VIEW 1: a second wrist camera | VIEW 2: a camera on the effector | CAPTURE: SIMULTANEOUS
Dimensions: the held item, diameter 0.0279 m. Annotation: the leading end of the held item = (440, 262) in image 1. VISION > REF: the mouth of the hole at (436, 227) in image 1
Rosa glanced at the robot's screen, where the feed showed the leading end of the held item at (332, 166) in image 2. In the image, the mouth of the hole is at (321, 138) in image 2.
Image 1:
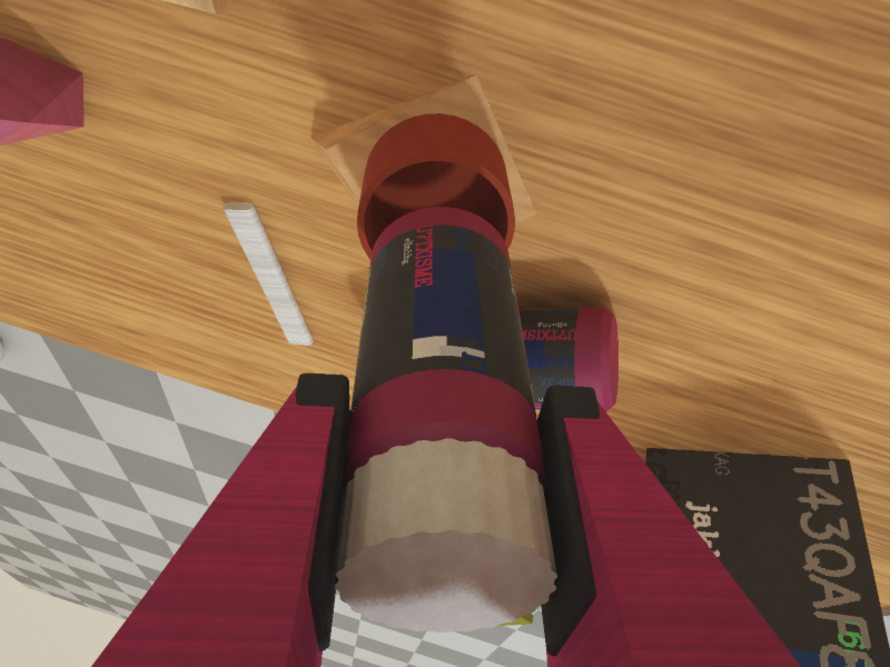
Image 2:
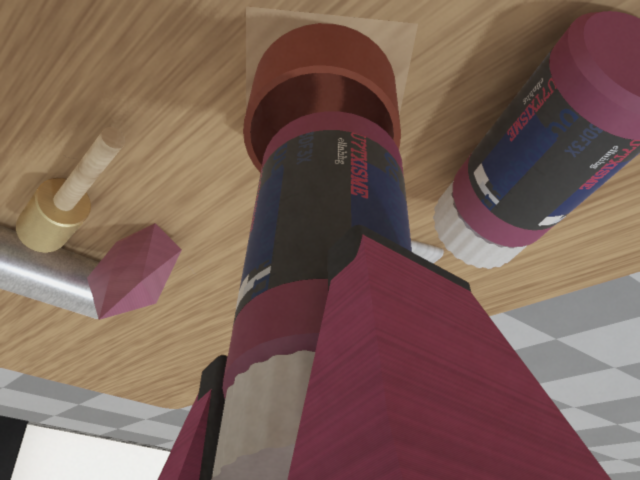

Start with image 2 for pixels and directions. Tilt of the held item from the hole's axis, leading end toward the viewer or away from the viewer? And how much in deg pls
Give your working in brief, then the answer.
If it were straight, the held item would be seen about 36° from end-on
It's seen about 36° from end-on
Its rear end leans 36 - 36 = 0°
So: 0°
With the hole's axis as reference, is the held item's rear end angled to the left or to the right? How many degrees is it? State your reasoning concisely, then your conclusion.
Leading end at (332, 166)
20 mm back along its center line: (330, 233)
If it were straight, that would be at (330, 233)
The difference has a component of 0.0 px to the right
At about 5.65 px/mm, that's 0.0 / 5.65 = 0.0 mm
Its rear end leans asin(0.0 / 20) = 0° that way
So: 0°
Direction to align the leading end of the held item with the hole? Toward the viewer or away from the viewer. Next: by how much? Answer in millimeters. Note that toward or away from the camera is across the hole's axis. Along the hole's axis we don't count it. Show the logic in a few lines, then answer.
Image 2: leading end at (332, 166), hole at (321, 138)
Image 1: leading end at (440, 262), hole at (436, 227)
Let g be the gap along the axis, d the offset away from image 2's camera, and s the offset to the right in image 2
s ≈ 2.5 mm
In image 2 it looks 5.4 mm out along the axis: 0.55 g + 0.83 d - 0.01 s = 5.4
In image 1 it looks 0.7 mm across the axis (right is positive): -0.88 d + 0.48 s = 0.7
Solving: g = 9.0 mm, d = 0.6 mm
So: toward, 0.6 mm
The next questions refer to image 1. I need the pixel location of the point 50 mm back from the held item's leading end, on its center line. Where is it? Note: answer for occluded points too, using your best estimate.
(443, 469)
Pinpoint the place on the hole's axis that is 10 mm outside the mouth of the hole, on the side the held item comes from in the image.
(436, 255)
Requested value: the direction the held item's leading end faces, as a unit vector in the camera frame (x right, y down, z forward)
[-0.01, -0.67, 0.74]
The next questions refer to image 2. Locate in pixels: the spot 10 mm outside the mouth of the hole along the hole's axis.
(320, 166)
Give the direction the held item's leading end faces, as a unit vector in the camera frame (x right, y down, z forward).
[0.04, -0.68, 0.73]
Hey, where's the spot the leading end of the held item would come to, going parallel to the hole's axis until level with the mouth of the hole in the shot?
(333, 141)
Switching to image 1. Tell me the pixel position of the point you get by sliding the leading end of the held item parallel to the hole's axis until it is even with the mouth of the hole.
(439, 237)
